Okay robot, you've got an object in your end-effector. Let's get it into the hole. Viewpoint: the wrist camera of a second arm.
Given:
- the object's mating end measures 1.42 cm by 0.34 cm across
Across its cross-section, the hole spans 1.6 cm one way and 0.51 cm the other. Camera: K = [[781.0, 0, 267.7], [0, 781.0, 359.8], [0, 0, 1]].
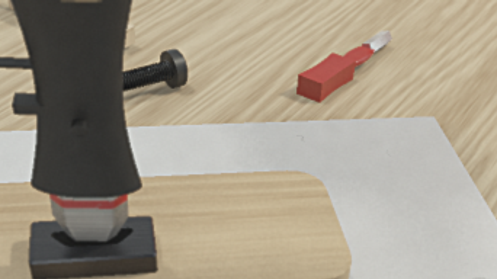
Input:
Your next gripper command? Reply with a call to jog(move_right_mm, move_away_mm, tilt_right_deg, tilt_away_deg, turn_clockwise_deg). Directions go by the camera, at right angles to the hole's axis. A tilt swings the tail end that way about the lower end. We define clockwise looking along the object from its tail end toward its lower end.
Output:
jog(0.2, 1.8, -2, 0, -4)
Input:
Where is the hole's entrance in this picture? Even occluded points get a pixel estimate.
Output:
[92, 237]
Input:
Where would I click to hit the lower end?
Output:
[91, 237]
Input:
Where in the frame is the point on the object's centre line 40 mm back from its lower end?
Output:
[74, 30]
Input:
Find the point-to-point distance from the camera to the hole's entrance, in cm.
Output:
15.8 cm
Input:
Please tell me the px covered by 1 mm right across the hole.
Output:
5.2
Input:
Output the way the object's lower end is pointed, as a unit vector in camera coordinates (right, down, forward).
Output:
[-0.09, 0.69, 0.72]
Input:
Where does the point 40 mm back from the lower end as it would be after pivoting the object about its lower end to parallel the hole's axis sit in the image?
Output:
[64, 30]
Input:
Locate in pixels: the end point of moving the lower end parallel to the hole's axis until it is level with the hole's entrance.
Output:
[92, 243]
